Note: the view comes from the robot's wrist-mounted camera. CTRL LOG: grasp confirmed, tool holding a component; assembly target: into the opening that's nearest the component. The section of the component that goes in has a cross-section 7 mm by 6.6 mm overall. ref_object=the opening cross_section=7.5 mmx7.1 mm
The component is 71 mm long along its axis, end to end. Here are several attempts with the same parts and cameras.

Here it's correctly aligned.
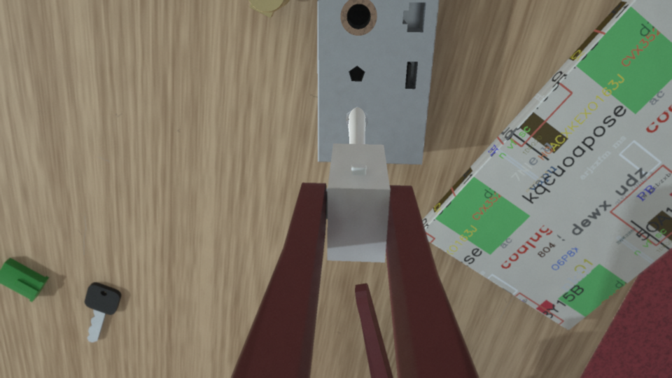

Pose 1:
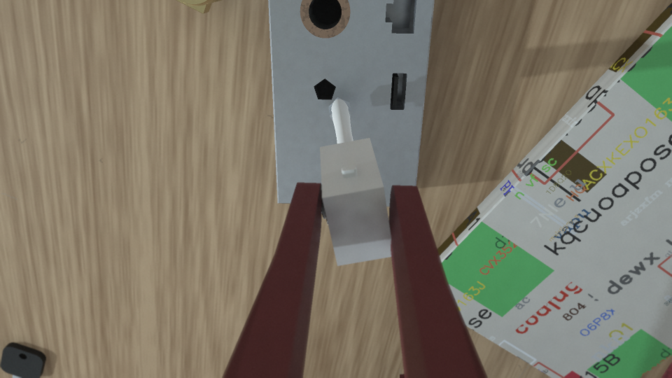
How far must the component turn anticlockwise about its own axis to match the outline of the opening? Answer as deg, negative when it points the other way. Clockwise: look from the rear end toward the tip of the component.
-11
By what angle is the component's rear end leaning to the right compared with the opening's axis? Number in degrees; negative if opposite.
5
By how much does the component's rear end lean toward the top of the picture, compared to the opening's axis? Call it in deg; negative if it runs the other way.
-4
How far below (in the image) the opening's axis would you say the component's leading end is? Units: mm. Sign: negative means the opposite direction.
4.2
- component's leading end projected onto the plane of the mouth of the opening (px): (340,102)
